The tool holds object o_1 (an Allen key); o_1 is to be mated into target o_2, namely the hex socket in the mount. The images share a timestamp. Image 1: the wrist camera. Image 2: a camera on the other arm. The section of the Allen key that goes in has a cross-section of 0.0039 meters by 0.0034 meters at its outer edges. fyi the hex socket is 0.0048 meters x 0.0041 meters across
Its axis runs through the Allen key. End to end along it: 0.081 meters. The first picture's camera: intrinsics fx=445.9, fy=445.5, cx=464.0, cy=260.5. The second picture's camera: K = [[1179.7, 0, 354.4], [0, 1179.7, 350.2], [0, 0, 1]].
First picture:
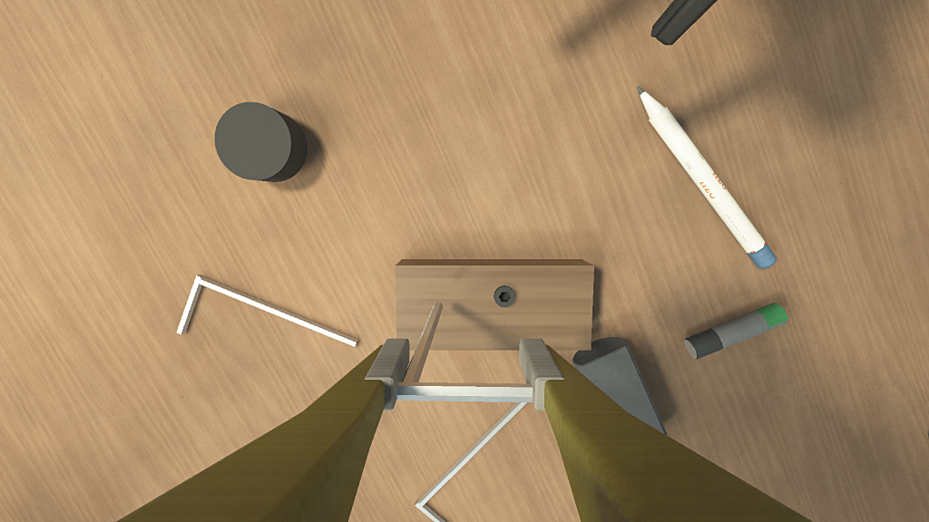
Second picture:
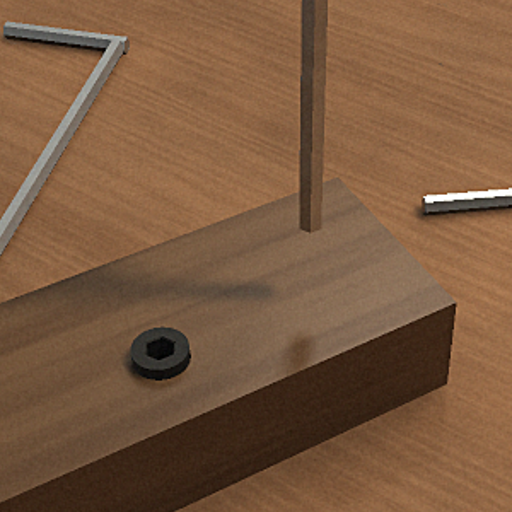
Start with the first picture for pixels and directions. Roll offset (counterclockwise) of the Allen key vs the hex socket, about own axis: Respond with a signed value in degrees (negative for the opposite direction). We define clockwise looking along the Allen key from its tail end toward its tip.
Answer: 0

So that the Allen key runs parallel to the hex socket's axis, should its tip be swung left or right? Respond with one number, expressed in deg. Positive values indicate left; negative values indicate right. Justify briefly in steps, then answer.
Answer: Tip at (438, 306)
50 mm back along its center line: (422, 348)
If it were straight, that would be at (428, 347)
The difference has a component of 5.5 px left
At about 3.51 px/mm, that's 5.5 / 3.51 = 1.6 mm
Its tail end leans asin(1.6 / 50) = 2° that way, so its tip points right
=> +2

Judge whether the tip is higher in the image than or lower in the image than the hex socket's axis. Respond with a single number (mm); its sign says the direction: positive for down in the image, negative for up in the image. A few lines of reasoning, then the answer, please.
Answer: Tip at (438, 306), hex socket at (504, 297)
Gap along the axis ≈ 11.8 mm
Pushed straight in, it lands at (440, 299)
Its miss has a component of 2.4 px down in the image
Scale that way ≈ 2.32 px/mm
Offset = 2.4 / 2.32 = 1.0 mm
=> +1.0

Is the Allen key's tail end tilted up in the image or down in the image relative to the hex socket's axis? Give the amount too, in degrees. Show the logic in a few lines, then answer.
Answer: Tip at (438, 306)
50 mm back along its center line: (422, 348)
If it were straight, that would be at (428, 347)
The difference has a component of 0.5 px down in the image
At about 3.38 px/mm, that's 0.5 / 3.38 = 0.1 mm
Its tail end leans asin(0.1 / 50) = 0° that way
=> 0 deg

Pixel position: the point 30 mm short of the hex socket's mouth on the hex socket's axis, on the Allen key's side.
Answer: (512, 315)

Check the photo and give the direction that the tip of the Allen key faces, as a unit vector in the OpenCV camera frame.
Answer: [0.03, -0.14, 0.99]

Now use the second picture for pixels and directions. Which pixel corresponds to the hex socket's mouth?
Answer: (159, 348)

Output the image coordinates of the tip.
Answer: (310, 225)

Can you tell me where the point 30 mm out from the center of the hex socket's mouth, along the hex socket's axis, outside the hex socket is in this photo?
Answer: (136, 195)

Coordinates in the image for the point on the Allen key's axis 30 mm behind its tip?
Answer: (313, 56)

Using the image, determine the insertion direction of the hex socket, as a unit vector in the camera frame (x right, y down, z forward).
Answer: [-0.02, 0.68, 0.73]

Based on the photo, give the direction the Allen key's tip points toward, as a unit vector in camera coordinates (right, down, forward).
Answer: [-0.04, 0.69, 0.72]

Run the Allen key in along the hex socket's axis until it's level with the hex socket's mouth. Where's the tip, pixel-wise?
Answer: (310, 281)

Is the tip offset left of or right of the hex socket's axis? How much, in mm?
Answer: Right, 24.4 mm

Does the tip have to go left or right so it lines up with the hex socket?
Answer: Left

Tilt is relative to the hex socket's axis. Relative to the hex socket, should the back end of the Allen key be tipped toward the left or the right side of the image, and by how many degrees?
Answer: Toward the left side, 2 degrees
